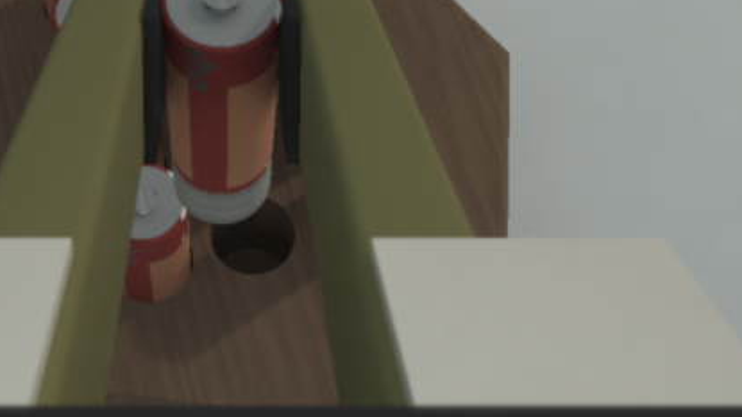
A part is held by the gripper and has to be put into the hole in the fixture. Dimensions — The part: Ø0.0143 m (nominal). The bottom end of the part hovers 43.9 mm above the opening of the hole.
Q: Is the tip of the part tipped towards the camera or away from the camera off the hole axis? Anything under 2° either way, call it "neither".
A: neither
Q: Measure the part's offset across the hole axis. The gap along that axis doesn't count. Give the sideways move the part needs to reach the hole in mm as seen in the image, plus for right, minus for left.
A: +5.3 mm
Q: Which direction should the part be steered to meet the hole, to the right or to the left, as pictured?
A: It should be steered to the right.
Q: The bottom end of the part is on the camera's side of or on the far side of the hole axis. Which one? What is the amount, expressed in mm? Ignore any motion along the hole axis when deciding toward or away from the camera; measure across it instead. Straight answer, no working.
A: Camera's side, 10.2 mm
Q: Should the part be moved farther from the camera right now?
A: Yes
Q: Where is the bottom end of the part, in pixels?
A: [221, 179]
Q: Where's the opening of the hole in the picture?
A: [252, 234]
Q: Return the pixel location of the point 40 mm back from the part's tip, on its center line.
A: [221, 42]
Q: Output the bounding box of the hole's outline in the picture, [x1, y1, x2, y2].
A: [210, 195, 294, 274]
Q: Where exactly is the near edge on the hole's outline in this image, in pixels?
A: [251, 274]
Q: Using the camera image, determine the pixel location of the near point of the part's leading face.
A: [220, 224]
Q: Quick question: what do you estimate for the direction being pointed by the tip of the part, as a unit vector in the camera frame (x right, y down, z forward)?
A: [0.00, 0.51, 0.86]
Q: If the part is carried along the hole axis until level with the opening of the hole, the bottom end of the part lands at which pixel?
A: [221, 287]
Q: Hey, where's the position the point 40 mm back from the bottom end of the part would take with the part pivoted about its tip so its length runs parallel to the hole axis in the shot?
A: [221, 39]
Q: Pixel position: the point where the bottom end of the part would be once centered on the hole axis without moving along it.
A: [258, 120]
